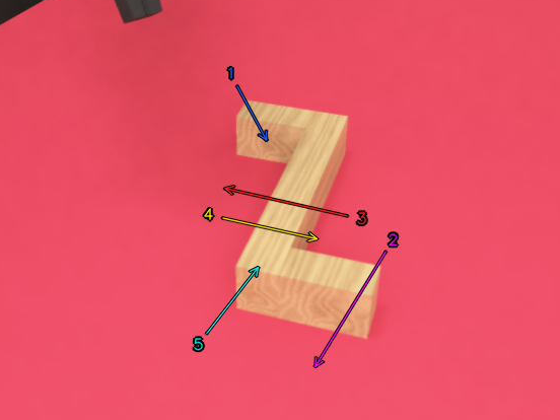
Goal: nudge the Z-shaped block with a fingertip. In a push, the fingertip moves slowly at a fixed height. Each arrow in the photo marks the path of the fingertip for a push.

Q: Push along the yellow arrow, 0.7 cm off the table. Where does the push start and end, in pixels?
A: From (222, 218) to (316, 238)

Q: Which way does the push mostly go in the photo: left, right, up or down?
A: right

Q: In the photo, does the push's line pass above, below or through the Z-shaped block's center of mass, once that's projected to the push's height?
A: Below it

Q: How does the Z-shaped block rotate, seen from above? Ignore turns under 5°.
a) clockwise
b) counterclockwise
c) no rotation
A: b
